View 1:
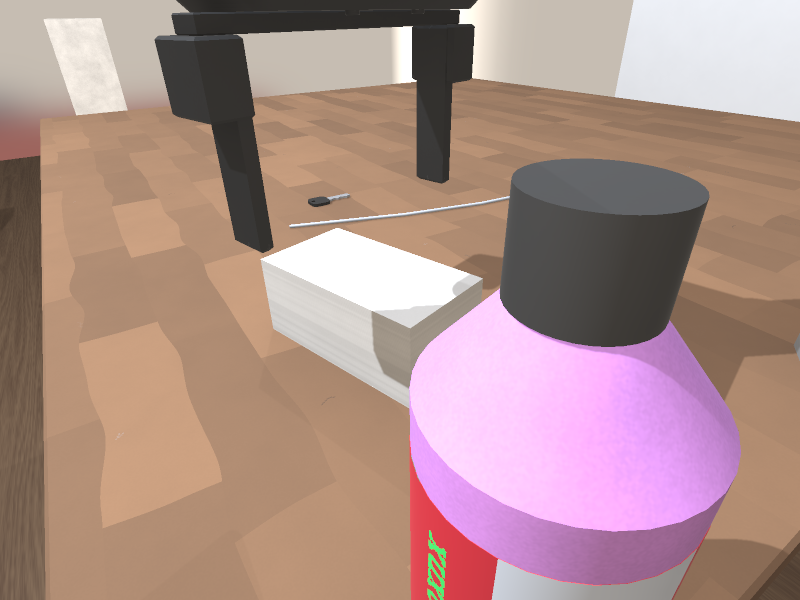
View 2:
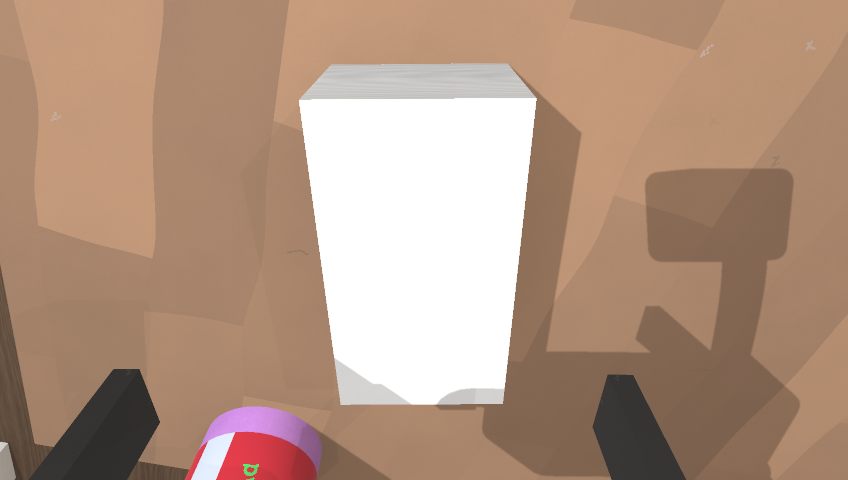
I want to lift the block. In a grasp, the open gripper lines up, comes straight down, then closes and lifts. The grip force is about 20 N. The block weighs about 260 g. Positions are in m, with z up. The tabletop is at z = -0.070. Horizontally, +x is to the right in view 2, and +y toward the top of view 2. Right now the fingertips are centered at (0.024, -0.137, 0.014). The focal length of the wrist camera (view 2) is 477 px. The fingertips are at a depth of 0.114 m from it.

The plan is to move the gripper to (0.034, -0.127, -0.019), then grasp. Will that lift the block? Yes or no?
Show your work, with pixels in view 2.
Open fingertips: (234, 277) and (601, 282)
Their height above the table: 0.051 m
Way in: clear.
Between the pads: nothing. They close 0.004 m short of it.
Answer: No

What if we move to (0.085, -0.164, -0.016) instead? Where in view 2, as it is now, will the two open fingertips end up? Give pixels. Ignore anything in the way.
(412, 379) and (740, 382)

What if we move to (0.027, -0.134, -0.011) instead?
(204, 315) and (582, 320)

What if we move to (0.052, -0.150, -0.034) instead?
(316, 308) and (627, 312)
